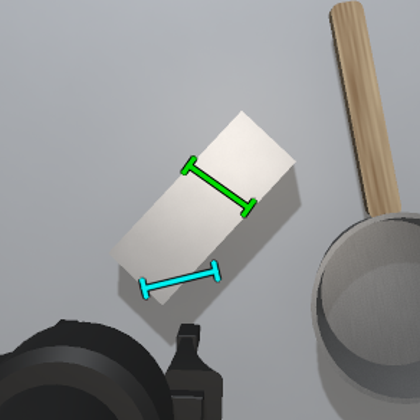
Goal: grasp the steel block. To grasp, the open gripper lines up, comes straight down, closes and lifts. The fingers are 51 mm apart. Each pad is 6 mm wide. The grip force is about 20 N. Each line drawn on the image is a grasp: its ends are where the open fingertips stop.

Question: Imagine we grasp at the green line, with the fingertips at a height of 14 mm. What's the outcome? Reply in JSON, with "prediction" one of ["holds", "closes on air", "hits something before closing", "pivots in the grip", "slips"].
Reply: {"prediction": "hits something before closing"}
